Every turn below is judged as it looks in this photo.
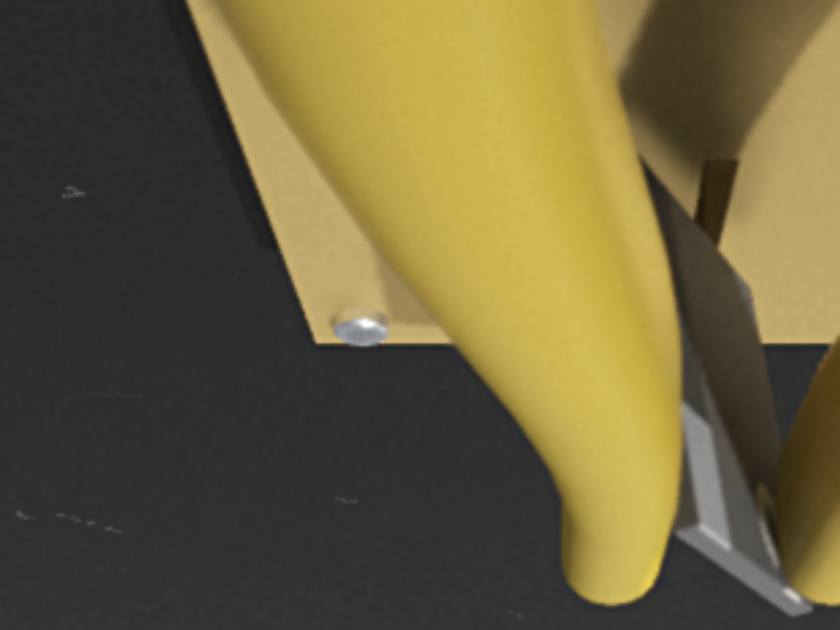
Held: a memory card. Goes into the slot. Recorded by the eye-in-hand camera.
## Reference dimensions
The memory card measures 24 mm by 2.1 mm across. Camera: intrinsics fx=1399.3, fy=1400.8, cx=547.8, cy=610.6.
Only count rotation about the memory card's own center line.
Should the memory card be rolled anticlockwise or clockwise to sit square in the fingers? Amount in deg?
Clockwise, 29 deg
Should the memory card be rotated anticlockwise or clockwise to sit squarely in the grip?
Clockwise
